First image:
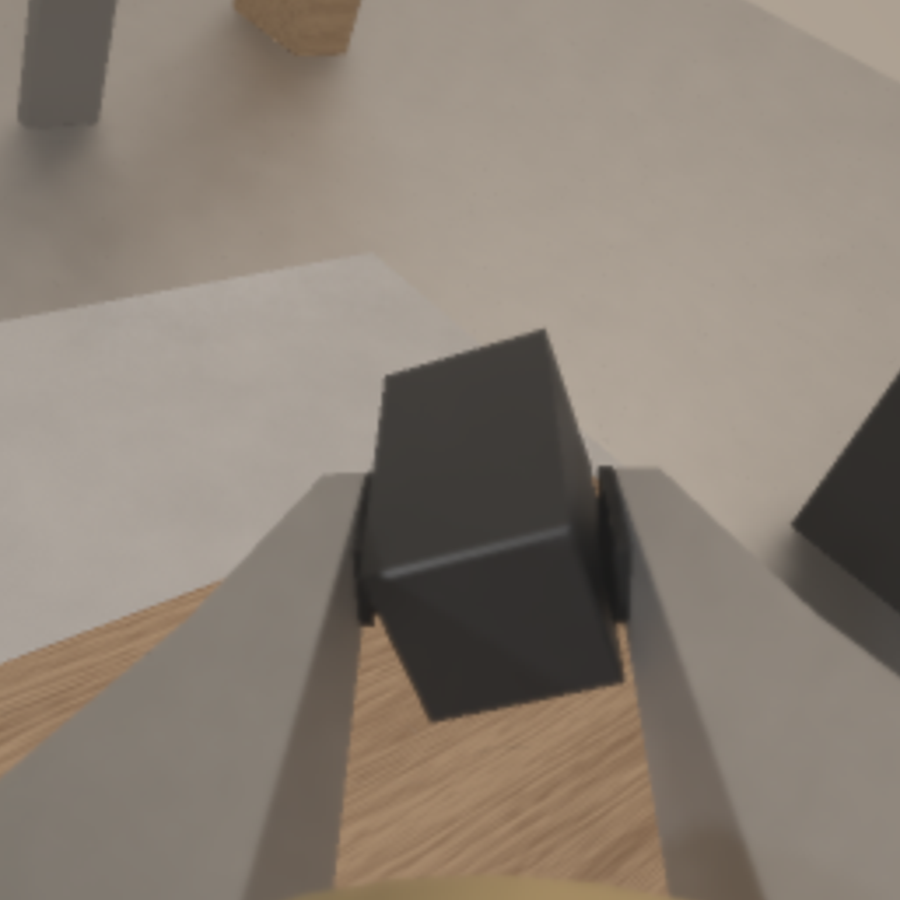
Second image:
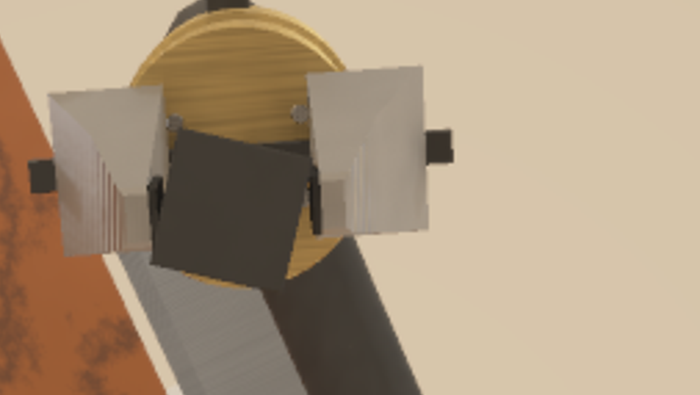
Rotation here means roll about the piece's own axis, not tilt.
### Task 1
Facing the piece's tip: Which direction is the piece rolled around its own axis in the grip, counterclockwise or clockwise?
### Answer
Clockwise
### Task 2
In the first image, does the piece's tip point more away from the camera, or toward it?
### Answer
Away
